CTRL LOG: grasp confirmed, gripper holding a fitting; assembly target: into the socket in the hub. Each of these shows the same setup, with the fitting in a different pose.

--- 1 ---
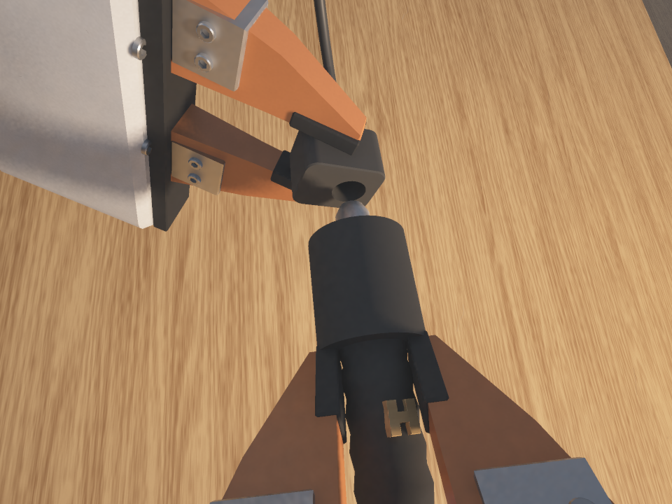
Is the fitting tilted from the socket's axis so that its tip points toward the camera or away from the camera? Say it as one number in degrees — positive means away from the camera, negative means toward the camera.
0
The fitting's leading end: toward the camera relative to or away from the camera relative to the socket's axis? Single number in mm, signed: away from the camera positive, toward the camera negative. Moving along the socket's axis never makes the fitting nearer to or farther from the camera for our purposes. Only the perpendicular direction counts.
0.0
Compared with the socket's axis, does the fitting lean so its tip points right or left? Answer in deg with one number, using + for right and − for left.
0
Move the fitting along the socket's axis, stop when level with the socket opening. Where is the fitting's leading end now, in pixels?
[348, 191]

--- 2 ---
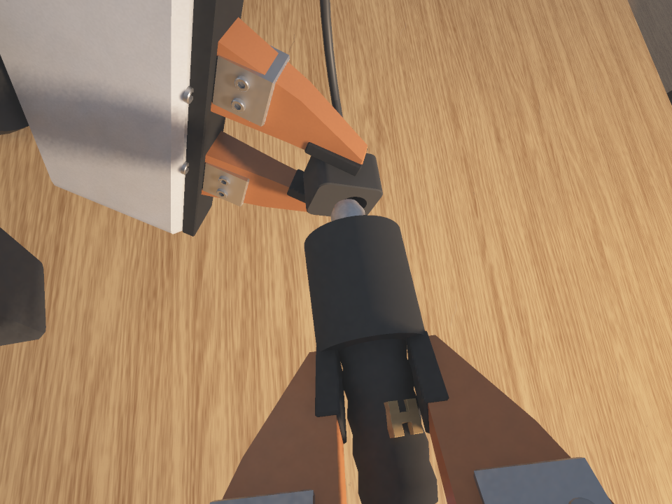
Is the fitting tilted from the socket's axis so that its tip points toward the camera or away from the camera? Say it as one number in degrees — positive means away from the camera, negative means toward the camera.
-2
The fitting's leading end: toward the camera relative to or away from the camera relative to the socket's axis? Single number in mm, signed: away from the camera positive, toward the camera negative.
-23.9
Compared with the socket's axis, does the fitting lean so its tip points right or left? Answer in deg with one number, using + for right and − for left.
-2
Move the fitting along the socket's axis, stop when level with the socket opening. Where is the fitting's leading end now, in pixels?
[339, 163]

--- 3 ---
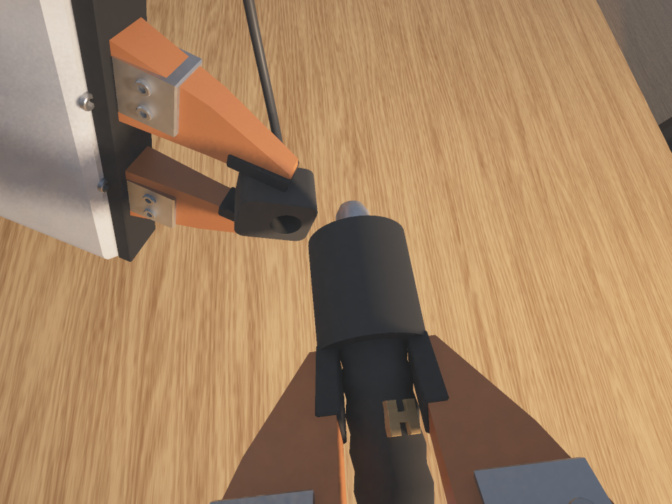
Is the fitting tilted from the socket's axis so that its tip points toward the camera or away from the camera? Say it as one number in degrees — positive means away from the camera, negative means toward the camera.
-4
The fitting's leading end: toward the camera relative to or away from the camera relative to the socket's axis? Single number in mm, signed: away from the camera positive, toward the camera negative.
-12.7
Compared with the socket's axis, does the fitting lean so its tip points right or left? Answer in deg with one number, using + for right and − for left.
0
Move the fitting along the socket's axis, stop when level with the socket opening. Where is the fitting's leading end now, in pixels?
[348, 193]
